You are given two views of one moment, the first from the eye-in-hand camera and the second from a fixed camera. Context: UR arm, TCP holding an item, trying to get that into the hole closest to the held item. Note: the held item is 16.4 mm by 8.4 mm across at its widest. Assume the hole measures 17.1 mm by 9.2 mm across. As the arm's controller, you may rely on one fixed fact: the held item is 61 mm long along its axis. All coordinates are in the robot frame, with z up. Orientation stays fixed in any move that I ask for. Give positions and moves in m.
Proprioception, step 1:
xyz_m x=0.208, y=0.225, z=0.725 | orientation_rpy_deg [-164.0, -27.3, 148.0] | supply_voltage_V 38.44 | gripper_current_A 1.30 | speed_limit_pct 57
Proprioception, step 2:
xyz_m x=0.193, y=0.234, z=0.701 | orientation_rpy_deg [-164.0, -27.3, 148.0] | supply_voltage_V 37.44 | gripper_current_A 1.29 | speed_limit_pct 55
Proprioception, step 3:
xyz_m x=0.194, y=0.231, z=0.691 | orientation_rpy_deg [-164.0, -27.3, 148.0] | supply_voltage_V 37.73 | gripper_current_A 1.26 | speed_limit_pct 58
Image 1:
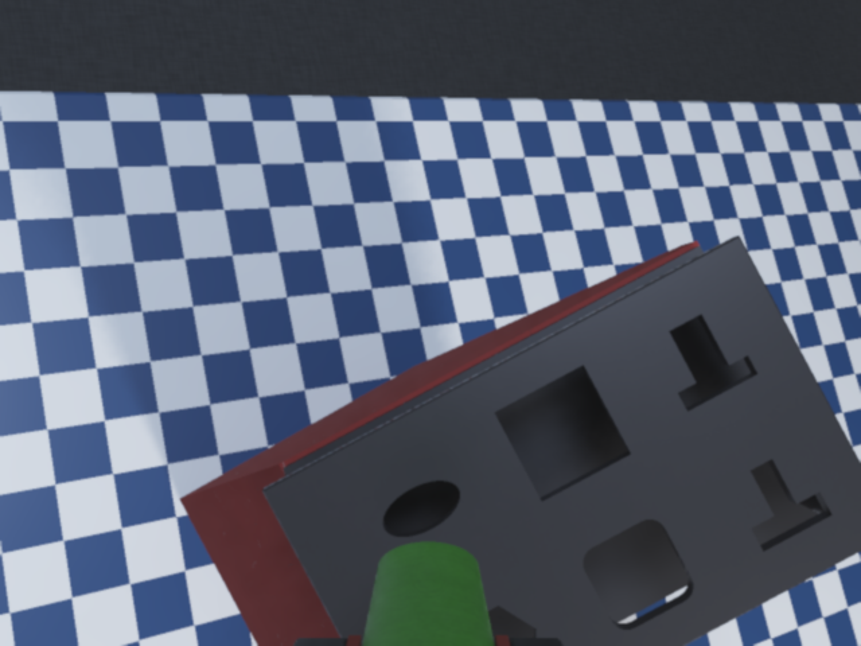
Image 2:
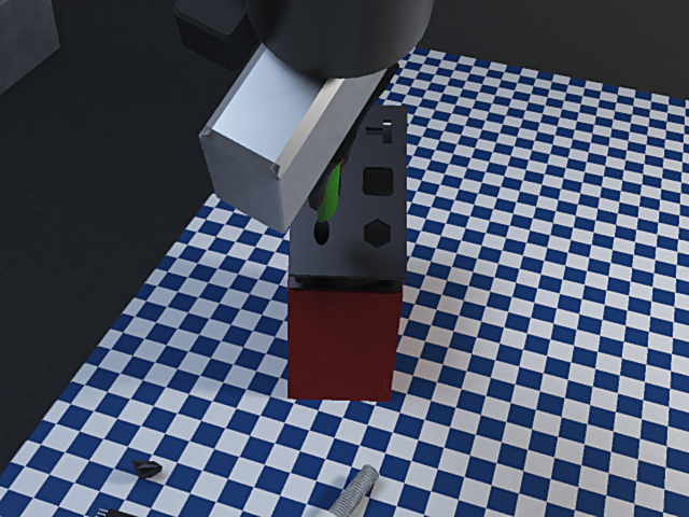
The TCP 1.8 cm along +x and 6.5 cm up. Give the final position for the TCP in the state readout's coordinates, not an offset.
x=0.212, y=0.231, z=0.756

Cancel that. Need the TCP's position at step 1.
x=0.208, y=0.225, z=0.725
